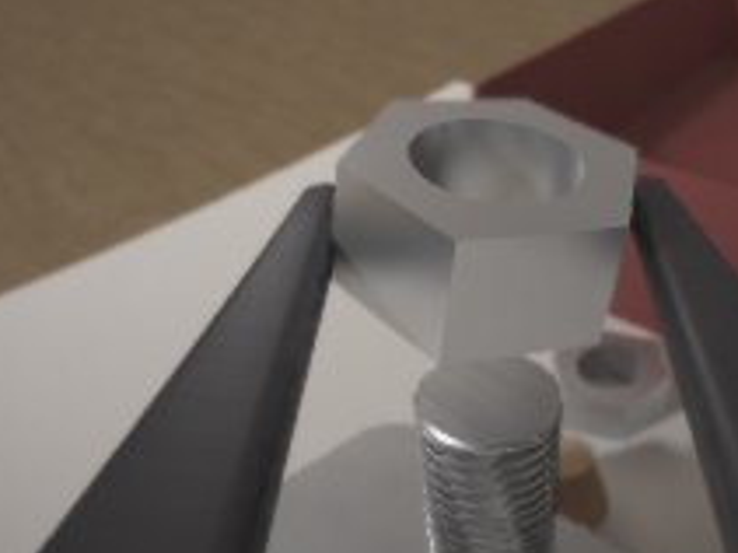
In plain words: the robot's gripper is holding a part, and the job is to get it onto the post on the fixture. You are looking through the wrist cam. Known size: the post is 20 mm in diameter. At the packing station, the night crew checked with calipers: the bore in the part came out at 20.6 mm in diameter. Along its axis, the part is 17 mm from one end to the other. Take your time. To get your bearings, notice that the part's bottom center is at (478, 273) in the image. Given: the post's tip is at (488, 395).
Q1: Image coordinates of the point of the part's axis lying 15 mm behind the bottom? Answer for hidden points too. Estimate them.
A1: (494, 172)

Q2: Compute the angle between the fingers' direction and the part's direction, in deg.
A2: 91.5°

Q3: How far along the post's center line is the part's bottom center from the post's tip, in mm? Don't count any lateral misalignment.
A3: 18 mm

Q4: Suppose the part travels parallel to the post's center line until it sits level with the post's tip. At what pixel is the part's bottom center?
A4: (481, 370)

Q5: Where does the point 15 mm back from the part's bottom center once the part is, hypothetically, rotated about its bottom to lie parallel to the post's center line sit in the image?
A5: (475, 173)

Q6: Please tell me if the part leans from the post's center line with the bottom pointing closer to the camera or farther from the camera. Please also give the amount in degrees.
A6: closer, 1.4°

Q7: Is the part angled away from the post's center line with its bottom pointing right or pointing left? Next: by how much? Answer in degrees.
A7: left, 8.3°

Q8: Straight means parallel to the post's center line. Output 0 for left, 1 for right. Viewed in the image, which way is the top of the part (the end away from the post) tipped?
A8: 1

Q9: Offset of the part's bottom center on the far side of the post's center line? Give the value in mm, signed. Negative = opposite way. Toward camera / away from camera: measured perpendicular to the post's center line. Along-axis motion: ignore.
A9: 5

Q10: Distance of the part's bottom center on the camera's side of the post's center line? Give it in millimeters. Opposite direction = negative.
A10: -5
